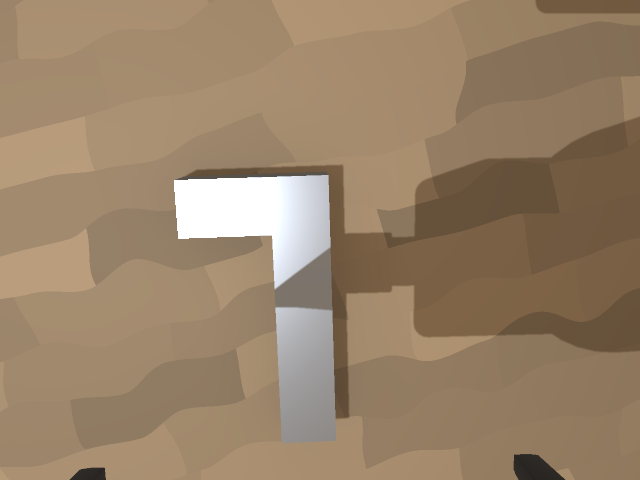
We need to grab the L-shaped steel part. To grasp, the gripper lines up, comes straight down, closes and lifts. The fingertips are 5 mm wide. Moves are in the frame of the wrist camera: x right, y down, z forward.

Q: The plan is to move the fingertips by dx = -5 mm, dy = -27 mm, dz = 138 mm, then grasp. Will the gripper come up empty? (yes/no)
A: no

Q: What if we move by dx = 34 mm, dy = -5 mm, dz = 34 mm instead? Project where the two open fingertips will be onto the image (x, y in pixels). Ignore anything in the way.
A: [256, 416] and [588, 406]

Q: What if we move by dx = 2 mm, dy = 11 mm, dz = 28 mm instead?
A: [144, 476] and [488, 465]

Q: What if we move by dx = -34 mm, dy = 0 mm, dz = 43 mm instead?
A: [49, 421] and [367, 412]
